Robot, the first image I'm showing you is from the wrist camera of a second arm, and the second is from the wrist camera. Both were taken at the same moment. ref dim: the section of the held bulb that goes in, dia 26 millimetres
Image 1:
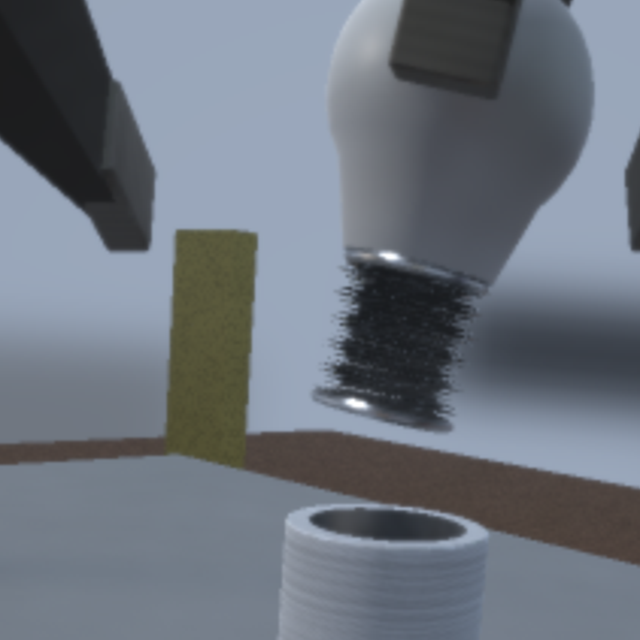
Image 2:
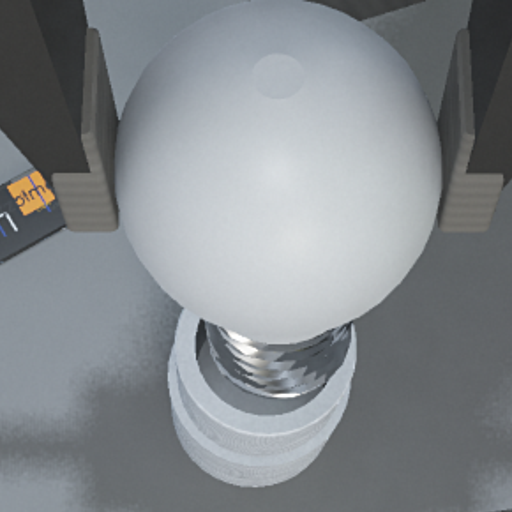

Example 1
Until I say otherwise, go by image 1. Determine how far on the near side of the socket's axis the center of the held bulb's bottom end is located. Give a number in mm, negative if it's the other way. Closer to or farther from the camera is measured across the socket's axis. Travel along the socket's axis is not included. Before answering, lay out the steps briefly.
Image 1: lower end at x=380, y=416, socket at x=387, y=523
Image 2: lower end at x=278, y=334, socket at x=266, y=345
Let g be the gap along the axis, d the offset away from image 1's camera, and s the offset to the right in image 1
s ≈ -2.7 mm
In image 1 it looks 18.2 mm out along the axis: 0.98 g + 0.2 d = 18.2
In image 2 it looks 1.7 mm across the axis (right is positive): -0.93 d - 0.37 s = 1.7
Solving: g = 18.7 mm, d = -0.8 mm
So: +0.8
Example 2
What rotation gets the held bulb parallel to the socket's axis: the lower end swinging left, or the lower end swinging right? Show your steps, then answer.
Lower end at x=380, y=416
50 mm back along its center line: x=453, y=125
If it were straight, that would be at x=404, y=114
The difference has a component of 50.2 px right
At about 6.07 px/mm, that's 50.2 / 6.07 = 8.3 mm
Its back end leans asin(8.3 / 50) = 10° that way, so its lower end points left
So: right
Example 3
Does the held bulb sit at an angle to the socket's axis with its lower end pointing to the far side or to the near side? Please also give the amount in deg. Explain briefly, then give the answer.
If it were straight, the held bulb would be seen about 84° from end-on
It's seen about 86° from end-on
Its back end leans 86 - 84 = 2° to the far side, so its lower end points to the near side
So: 2 deg to the near side
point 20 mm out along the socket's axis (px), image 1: x=396, y=410
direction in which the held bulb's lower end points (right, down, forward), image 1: [-0.24, 0.97, 0.10]
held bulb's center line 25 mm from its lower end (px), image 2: x=278, y=270
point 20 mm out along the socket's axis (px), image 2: x=272, y=318
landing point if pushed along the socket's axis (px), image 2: x=272, y=358
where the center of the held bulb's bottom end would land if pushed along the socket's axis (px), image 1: x=372, y=523
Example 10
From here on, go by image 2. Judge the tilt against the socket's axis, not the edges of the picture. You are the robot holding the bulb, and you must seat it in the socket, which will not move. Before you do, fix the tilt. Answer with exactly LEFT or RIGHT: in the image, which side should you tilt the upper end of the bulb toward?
RIGHT
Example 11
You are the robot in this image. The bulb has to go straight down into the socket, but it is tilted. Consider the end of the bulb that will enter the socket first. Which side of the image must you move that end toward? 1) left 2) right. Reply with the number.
1
